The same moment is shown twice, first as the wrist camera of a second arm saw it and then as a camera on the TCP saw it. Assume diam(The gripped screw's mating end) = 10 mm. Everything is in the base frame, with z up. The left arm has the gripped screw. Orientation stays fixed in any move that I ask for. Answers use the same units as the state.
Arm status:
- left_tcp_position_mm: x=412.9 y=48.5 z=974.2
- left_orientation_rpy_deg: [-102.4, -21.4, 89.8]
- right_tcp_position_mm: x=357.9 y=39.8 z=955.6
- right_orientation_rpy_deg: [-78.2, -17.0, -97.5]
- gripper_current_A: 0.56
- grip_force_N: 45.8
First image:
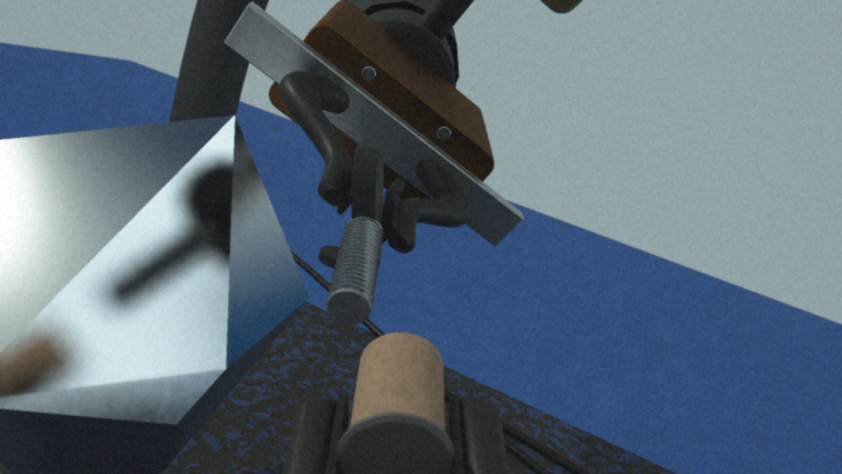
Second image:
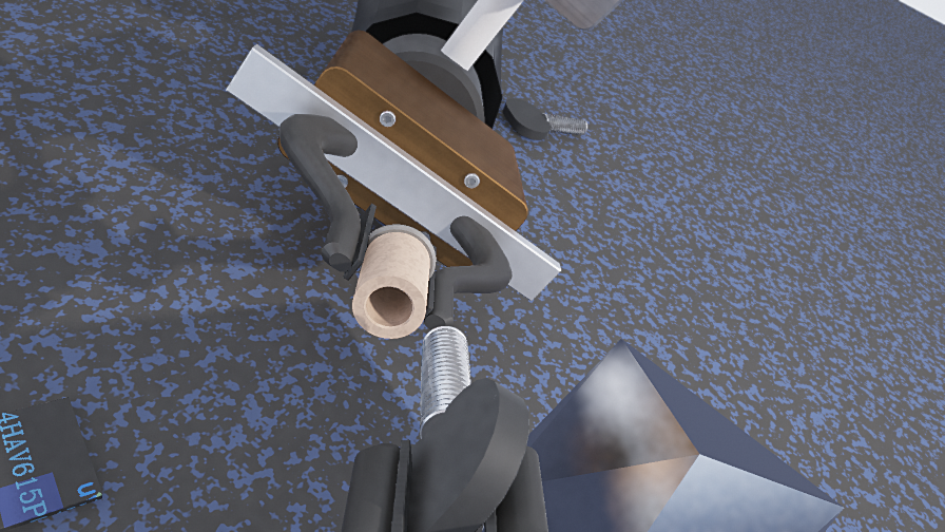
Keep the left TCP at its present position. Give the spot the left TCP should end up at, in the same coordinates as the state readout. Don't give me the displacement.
x=412.9 y=48.5 z=974.2
